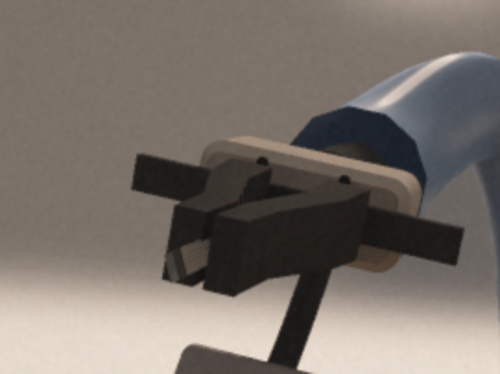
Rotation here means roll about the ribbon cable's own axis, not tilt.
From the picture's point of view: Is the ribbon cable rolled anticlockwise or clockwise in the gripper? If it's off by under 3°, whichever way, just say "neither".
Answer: Anticlockwise

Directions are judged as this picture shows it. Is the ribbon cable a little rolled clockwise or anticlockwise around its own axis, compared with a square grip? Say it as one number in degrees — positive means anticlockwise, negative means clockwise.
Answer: 25

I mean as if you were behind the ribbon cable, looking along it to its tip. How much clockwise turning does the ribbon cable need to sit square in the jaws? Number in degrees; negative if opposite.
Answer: -25

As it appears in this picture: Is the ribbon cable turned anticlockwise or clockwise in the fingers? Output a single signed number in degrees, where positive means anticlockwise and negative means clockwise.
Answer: 25
